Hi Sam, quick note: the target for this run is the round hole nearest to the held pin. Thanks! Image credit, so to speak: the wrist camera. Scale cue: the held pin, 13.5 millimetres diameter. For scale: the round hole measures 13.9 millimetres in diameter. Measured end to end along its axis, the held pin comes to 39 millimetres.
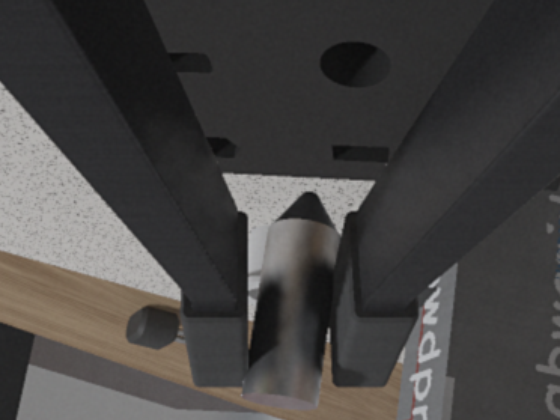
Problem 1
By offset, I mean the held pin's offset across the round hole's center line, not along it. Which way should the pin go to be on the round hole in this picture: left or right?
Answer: right
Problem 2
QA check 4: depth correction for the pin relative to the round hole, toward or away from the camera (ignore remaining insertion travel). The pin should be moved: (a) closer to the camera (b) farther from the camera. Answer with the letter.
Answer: b
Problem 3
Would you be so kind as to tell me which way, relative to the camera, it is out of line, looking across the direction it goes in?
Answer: Toward the camera
